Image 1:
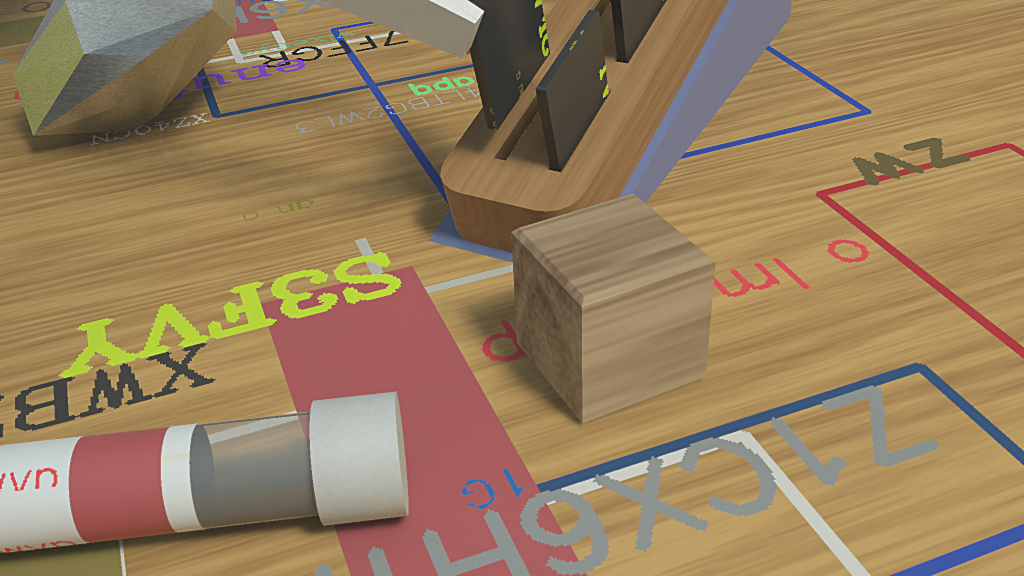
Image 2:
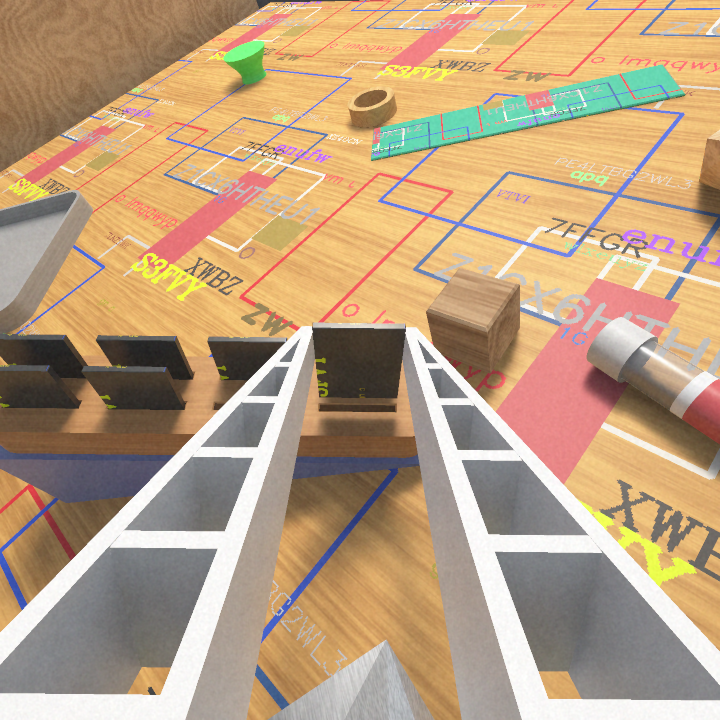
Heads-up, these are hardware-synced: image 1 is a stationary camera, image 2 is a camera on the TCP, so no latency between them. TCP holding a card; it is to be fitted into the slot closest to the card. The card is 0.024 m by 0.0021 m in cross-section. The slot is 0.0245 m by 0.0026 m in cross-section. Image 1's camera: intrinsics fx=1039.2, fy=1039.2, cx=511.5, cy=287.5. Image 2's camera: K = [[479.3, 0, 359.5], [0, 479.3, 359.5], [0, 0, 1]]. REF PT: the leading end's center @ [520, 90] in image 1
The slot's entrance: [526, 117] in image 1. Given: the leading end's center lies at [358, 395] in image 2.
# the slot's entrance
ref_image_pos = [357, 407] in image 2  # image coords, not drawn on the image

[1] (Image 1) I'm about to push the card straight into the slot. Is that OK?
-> Yes. It's lined up and straight, so guide it straight in.
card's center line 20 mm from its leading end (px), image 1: [502, 3]
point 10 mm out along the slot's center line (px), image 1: [518, 77]
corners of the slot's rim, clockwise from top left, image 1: [545, 78], [557, 80], [505, 159], [493, 156]
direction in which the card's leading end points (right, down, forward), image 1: [0.16, 0.65, 0.75]
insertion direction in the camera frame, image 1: [0.16, 0.64, 0.75]
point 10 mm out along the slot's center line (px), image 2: [357, 389]
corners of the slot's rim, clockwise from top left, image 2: [319, 403], [395, 404], [395, 411], [319, 410]
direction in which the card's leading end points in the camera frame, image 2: [-0.01, 0.62, 0.79]
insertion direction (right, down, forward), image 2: [-0.01, 0.62, 0.79]
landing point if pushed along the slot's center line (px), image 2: [358, 407]
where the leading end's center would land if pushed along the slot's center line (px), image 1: [525, 118]
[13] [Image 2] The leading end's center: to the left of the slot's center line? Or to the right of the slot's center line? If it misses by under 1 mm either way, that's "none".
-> none
